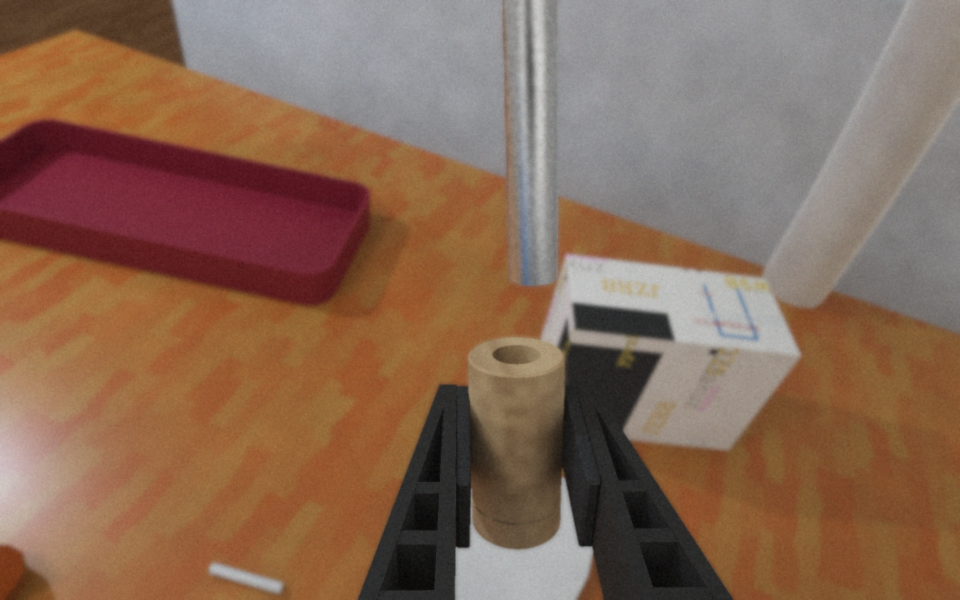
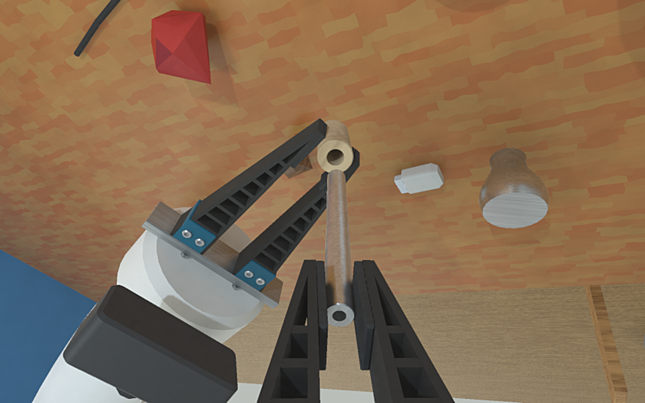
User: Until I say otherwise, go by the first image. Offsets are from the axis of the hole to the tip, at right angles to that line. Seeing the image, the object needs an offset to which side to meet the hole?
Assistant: The left
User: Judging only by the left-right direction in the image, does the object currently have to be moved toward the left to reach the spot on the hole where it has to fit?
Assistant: Yes
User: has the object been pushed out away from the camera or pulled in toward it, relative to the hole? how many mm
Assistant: pulled in toward the camera, 2.5 mm
